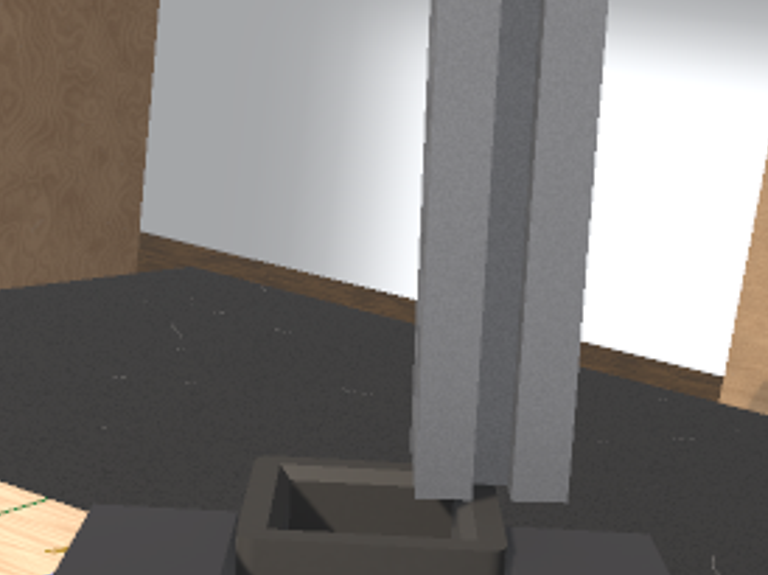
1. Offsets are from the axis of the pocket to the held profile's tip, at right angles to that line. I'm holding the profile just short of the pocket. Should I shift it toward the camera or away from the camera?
I should shift it toward the camera.

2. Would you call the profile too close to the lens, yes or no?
No

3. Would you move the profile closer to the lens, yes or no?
Yes

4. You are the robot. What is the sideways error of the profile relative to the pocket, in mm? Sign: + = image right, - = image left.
+11.1 mm

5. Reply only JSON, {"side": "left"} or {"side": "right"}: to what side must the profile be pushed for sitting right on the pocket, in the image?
{"side": "left"}

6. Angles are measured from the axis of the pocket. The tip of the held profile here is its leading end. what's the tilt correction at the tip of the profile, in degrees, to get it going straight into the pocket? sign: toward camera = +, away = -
+4°

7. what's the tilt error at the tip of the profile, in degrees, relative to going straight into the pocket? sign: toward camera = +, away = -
-4°

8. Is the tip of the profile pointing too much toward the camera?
No
